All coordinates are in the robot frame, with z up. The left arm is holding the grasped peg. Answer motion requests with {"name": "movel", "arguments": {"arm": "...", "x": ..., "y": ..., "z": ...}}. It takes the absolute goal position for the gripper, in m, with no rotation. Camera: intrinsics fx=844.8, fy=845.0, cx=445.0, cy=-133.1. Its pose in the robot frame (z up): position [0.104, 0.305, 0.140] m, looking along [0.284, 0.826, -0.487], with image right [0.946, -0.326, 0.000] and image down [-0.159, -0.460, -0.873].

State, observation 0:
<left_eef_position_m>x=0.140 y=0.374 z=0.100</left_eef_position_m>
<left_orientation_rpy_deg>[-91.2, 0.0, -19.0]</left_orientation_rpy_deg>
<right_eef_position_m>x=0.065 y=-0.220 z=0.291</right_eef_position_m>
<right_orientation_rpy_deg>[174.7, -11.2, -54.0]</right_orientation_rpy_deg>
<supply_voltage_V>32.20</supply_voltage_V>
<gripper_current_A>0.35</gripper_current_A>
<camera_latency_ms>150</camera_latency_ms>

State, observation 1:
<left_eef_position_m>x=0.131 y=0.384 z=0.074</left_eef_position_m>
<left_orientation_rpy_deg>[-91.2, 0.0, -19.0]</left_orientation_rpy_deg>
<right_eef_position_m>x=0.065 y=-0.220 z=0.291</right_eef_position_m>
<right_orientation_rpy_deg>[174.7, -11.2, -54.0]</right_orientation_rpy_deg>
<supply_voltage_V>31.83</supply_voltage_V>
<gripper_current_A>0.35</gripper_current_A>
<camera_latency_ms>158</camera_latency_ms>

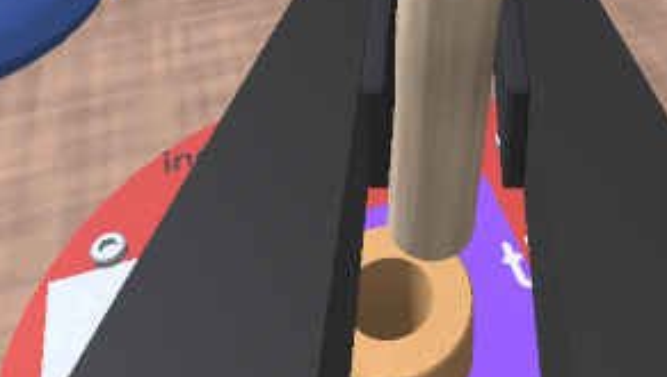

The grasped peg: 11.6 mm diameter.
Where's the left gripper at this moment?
x=0.131 y=0.384 z=0.074

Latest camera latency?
158 ms

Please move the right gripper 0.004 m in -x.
{"name": "movel", "arguments": {"arm": "right", "x": 0.061, "y": -0.220, "z": 0.291}}
